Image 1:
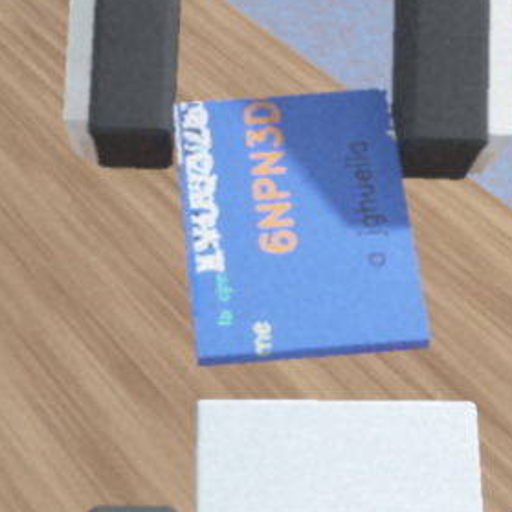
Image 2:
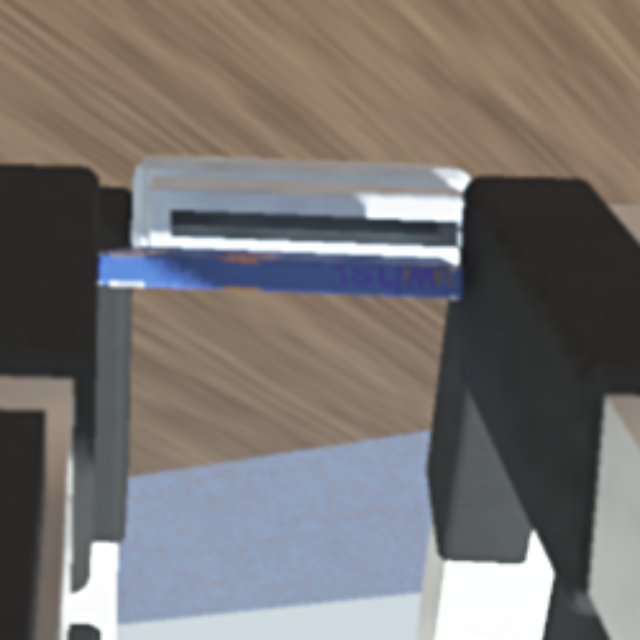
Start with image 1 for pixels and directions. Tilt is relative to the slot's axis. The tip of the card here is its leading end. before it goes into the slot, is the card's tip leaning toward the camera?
yes
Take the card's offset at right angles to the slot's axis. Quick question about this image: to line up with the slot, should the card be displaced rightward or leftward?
It should be displaced rightward.
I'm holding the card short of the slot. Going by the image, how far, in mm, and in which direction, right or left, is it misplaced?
1.9 mm, left
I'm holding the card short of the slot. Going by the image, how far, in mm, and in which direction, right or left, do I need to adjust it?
1.9 mm, right
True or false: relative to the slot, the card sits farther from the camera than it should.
False
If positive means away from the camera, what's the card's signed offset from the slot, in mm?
-2.6 mm
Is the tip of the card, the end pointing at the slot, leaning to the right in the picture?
Yes
